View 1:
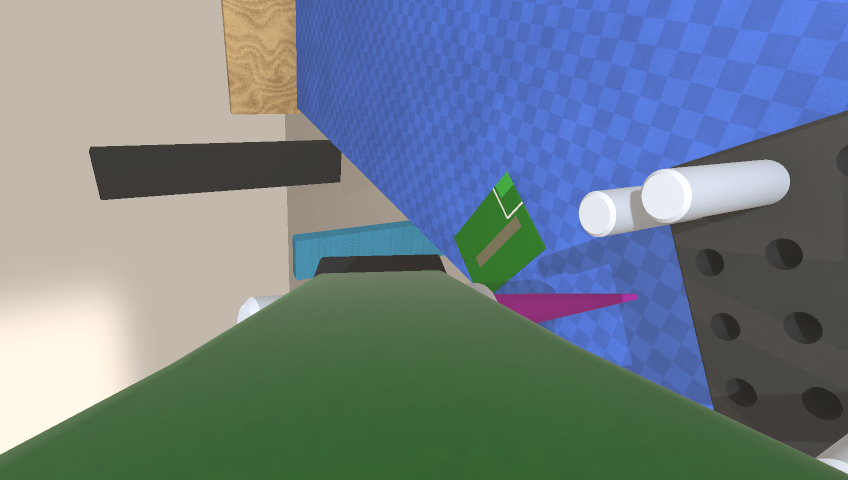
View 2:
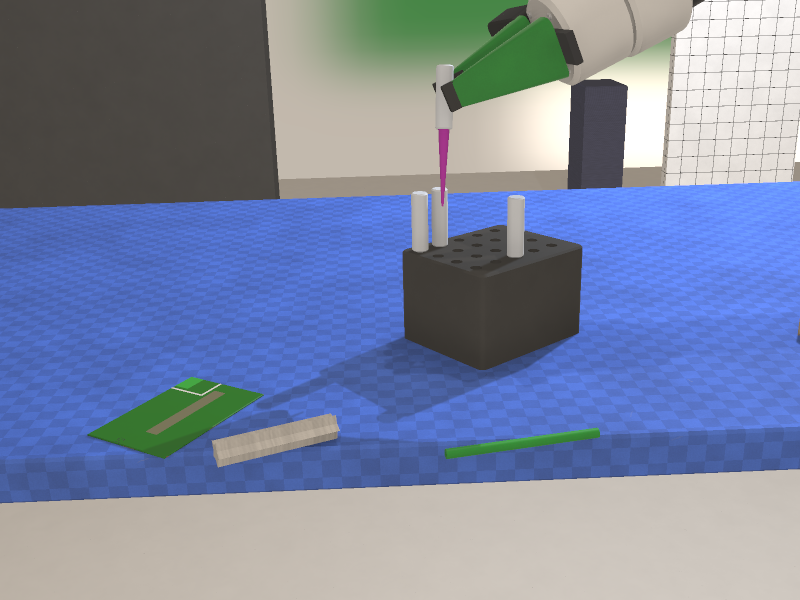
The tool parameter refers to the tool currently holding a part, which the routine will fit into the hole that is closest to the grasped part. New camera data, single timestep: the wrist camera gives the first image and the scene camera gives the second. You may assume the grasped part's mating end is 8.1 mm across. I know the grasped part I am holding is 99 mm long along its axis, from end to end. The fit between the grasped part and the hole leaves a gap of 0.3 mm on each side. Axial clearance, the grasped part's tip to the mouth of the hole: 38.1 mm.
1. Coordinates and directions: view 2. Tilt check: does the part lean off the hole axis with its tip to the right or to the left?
left

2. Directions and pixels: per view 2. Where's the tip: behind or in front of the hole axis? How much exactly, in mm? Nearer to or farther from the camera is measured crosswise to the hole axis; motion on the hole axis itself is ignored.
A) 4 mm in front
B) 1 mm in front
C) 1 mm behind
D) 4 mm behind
B

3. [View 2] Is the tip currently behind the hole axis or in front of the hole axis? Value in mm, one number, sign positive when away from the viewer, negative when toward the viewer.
-1

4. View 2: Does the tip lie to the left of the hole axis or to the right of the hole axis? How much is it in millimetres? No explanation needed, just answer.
4 mm right

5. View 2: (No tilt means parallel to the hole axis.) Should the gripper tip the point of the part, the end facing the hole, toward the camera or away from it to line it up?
Away from it

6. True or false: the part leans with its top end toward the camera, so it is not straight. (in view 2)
False
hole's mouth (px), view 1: (709,262)
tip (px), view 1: (635,296)
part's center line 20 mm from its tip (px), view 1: (589,301)
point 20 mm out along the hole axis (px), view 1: (668,273)
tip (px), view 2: (442,206)
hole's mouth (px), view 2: (438,255)
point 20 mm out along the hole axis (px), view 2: (437,229)
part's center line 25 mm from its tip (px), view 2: (443,171)
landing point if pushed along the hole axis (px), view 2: (442,256)
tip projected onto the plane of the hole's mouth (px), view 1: (717,273)
